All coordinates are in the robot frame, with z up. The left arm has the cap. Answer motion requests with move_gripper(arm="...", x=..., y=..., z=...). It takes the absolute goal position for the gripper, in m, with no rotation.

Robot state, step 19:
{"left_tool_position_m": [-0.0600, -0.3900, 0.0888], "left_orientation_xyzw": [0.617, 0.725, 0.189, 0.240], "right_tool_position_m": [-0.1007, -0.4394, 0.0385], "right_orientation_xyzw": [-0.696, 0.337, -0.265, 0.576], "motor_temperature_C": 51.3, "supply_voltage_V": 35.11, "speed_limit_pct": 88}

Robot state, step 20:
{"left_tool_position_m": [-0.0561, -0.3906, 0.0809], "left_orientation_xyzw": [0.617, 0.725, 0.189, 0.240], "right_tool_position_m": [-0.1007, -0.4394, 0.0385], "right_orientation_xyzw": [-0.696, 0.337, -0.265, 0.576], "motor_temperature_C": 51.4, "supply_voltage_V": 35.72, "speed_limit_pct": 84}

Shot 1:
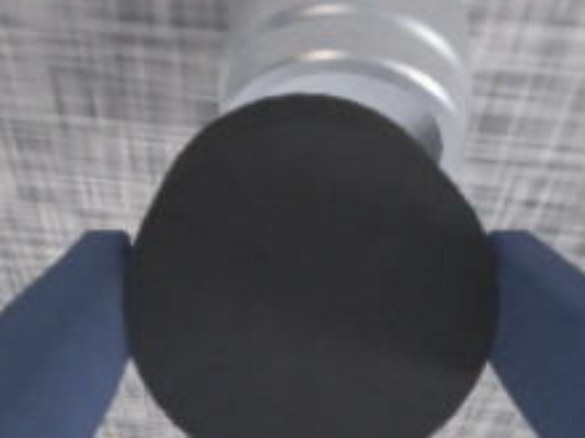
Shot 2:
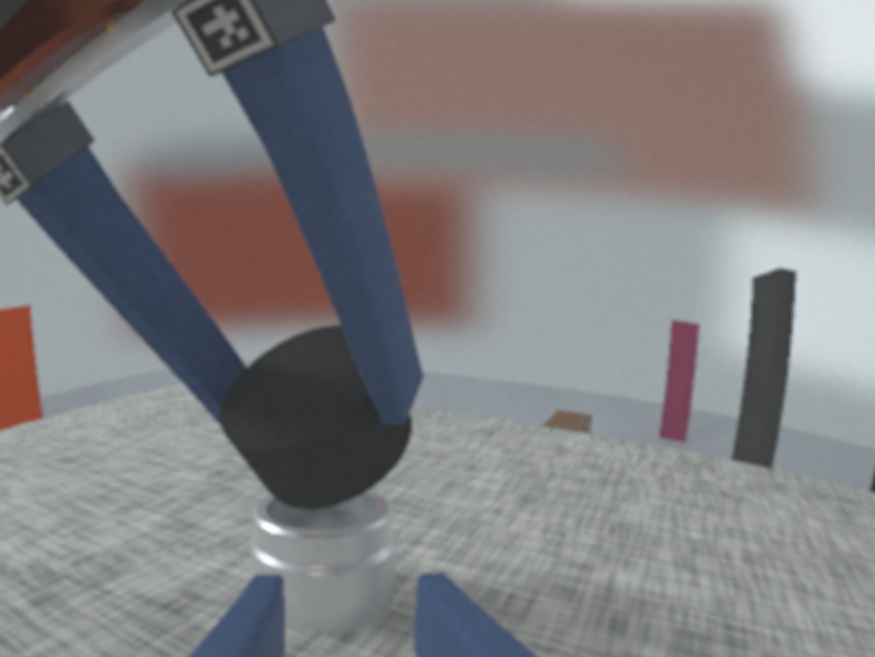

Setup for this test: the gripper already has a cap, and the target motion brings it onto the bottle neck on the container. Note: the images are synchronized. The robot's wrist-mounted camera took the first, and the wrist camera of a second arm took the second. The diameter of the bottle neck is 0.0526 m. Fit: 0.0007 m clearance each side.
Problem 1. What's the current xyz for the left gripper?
[-0.0561, -0.3906, 0.0809]

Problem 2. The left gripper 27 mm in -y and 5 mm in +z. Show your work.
Now at [-0.0561, -0.3906, 0.0809]
Move by [0.0000, -0.0270, 0.0050]
x: -0.0561 + 0.0000 = -0.0561
y: -0.3906 - 0.0270 = -0.4176
z: 0.0809 + 0.0050 = 0.0859
Final answer: move_gripper(arm="left", x=-0.0561, y=-0.4176, z=0.0859)
